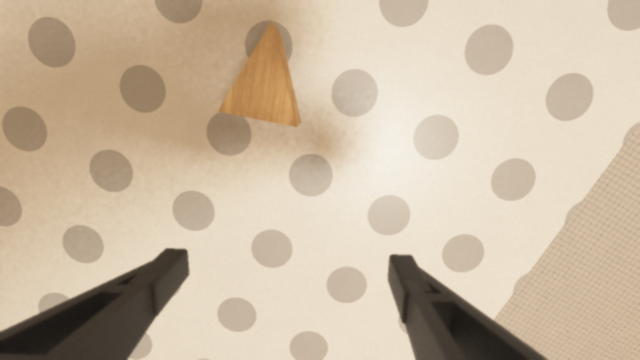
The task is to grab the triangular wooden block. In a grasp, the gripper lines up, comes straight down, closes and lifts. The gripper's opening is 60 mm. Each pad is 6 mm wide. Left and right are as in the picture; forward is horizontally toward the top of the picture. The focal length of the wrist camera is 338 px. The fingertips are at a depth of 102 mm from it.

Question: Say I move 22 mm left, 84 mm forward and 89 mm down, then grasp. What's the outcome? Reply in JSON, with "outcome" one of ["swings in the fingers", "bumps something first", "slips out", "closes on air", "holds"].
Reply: {"outcome": "holds"}

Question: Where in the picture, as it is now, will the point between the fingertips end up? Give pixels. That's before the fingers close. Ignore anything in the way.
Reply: (259, 27)

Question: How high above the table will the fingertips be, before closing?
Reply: 19 mm
